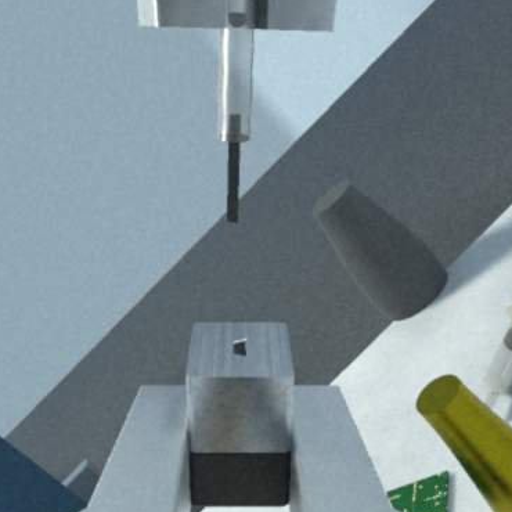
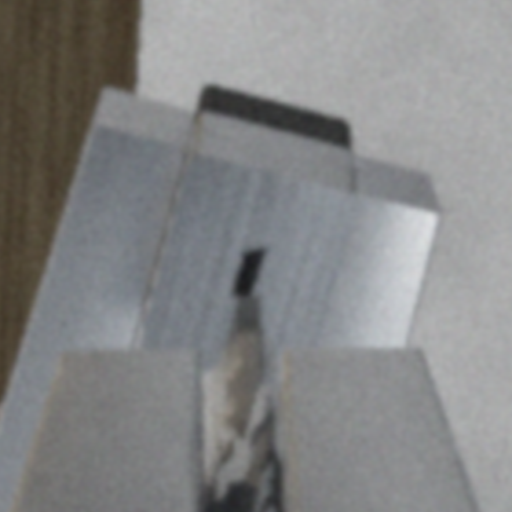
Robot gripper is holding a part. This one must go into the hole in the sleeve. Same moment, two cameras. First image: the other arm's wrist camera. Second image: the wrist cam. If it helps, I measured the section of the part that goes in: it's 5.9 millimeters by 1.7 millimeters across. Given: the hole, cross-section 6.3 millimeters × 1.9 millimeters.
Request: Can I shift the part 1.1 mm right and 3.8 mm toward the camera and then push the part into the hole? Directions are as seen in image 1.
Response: Yes. It's already straight, so go ahead.
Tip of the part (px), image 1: (232, 218)
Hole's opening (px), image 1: (239, 347)
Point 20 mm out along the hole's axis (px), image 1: (239, 224)
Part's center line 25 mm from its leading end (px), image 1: (236, 41)
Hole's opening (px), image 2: (247, 276)
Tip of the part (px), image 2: (241, 322)
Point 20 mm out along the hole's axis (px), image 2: (243, 366)
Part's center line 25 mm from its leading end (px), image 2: (243, 468)
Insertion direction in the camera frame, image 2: [0.03, -0.35, 0.94]
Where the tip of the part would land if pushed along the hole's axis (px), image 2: (246, 236)
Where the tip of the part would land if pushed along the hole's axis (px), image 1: (232, 337)
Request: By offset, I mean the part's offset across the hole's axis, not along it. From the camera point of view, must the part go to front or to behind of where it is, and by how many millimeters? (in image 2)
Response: To behind, 3.9 mm
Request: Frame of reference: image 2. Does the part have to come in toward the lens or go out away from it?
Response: out
